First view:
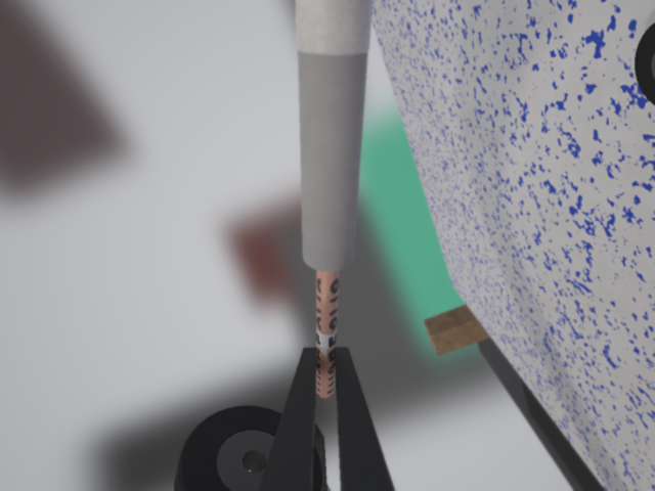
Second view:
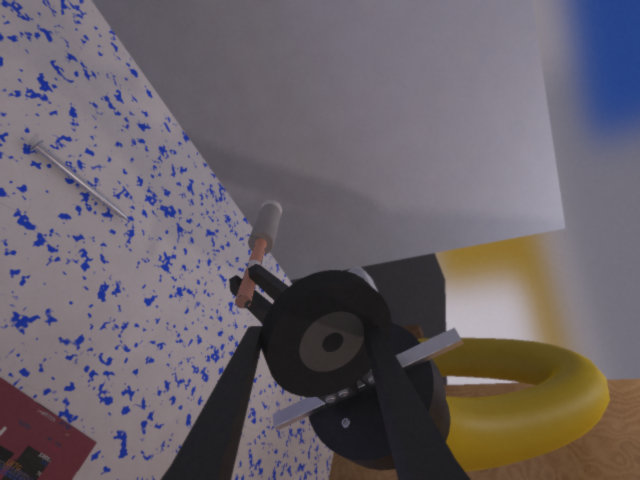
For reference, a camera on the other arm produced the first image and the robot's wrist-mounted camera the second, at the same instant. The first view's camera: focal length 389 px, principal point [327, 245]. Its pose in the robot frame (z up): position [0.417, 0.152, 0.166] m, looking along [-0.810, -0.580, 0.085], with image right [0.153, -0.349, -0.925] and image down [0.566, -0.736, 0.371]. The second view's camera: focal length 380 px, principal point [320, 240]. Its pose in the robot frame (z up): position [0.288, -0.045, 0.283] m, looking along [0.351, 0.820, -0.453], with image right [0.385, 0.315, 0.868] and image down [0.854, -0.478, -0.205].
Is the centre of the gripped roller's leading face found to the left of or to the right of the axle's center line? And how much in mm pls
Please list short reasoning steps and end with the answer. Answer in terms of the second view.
Leading end at [321, 326], axle at [242, 301]
Gap along the axis ≈ 8.0 mm
Pushed straight on, it lands at [321, 313]
Its miss has a component of 79.0 px right
Scale that way ≈ 2.86 px/mm
Offset = 79.0 / 2.86 = 27.6 mm
Answer: 27.6 mm right
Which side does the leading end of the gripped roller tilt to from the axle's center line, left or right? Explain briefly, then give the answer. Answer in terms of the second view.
Leading end at [321, 326]
10 mm back along its center line: [333, 343]
If it were straight, that would be at [323, 344]
The difference has a component of 10.9 px right
At about 3.19 px/mm, that's 10.9 / 3.19 = 3.4 mm
Its tail end leans asin(3.4 / 10) = 20° that way, so its leading end points left
Answer: left
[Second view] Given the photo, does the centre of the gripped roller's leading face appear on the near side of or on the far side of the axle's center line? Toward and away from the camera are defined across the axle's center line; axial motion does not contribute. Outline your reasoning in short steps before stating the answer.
The second view: leading end at [321, 326], axle at [242, 301]
The first view: leading end at [254, 461], axle at [325, 390]
Let g be the gap along the axis, d the offset away from the second view's camera, and s the offset to the right in the second view
s ≈ 27.7 mm
In the second view it looks 0.8 mm out along the axis: 0.53 g + 0.83 d - 0.16 s = 0.8
In the first view it looks -20.3 mm across the axis (right is positive): 0.65 d - 0.76 s = -20.3
Solving: g = 8.1 mm, d = 1.2 mm
Answer: far side
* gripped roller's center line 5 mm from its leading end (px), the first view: [250, 472]
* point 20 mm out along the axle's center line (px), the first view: [324, 425]
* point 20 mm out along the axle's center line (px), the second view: [232, 336]
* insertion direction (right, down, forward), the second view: [-0.03, -0.37, 0.93]
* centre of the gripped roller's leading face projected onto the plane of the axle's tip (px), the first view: [252, 447]
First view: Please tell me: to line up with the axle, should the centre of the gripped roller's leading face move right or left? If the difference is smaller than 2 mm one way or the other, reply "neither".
right
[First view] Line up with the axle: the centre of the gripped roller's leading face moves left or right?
right
